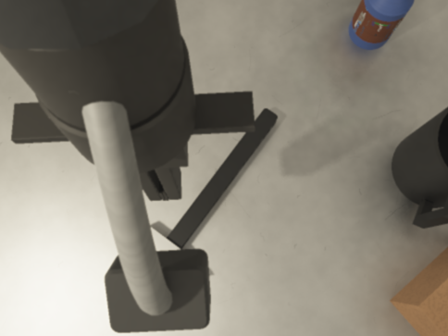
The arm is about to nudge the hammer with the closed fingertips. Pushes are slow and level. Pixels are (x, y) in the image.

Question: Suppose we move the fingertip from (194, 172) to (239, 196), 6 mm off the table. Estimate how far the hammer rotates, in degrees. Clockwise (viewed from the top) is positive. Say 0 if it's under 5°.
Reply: 30
